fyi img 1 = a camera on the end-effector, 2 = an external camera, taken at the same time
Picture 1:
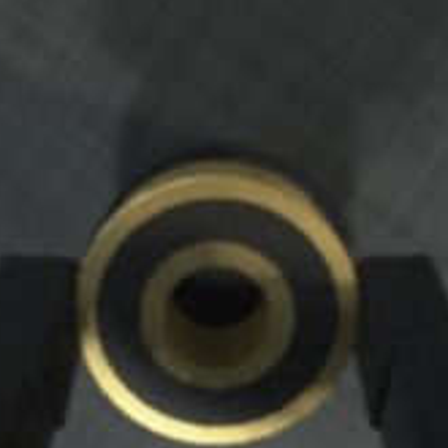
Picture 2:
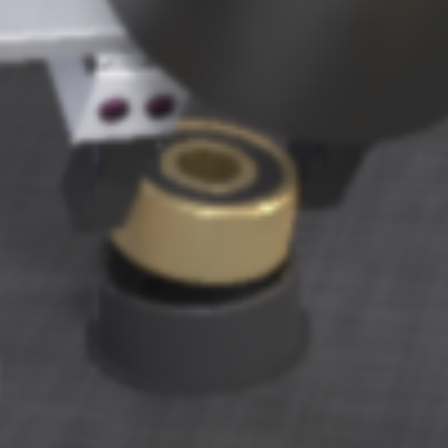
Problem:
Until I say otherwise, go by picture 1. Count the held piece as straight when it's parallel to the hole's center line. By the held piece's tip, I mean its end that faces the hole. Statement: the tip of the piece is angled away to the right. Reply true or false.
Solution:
false
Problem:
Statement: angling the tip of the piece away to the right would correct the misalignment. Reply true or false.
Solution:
true
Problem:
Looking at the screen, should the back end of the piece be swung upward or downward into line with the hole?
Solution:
upward
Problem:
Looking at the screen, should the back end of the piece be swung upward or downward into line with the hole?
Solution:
upward
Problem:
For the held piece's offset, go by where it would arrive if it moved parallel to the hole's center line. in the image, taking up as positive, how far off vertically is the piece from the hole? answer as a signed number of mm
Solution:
+2 mm
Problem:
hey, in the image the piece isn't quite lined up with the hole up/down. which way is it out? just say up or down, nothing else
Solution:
up
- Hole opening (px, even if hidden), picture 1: (210, 294)
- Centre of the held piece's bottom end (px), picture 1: (217, 284)
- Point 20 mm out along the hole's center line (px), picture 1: (184, 328)
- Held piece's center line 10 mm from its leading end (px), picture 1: (217, 308)
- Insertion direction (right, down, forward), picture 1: [0.13, 0.11, 0.99]
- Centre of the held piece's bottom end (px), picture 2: (198, 232)
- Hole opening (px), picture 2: (196, 259)
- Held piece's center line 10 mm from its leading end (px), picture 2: (206, 184)
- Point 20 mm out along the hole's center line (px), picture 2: (193, 157)
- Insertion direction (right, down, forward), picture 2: [0.02, 0.93, 0.37]
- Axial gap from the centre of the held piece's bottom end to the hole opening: 4 mm
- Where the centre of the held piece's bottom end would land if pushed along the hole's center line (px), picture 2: (199, 252)
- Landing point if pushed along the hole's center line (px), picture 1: (221, 279)
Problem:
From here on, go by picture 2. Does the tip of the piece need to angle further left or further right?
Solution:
Further right
